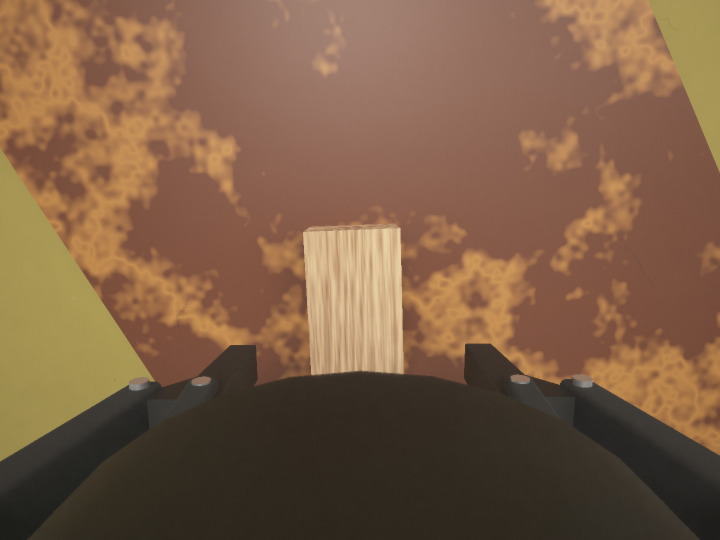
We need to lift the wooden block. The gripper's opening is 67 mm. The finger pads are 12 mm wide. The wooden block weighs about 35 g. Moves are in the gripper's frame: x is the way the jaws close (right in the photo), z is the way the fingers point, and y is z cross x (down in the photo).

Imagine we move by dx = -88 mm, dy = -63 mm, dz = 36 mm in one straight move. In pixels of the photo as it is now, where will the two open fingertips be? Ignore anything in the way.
[36, 170] and [214, 169]

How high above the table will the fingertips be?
6 mm

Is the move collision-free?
No.

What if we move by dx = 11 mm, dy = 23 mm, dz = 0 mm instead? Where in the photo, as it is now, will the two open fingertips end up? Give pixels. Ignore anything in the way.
[293, 429] and [496, 427]

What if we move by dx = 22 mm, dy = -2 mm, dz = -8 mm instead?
[322, 367] and [543, 365]

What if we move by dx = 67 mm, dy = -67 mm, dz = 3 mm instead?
[469, 147] and [689, 146]

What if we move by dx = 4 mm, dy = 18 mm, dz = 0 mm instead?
[272, 414] and [475, 412]

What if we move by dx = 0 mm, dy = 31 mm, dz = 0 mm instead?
[260, 450] and [461, 448]

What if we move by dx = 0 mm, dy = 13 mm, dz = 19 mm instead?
[269, 376] and [451, 375]
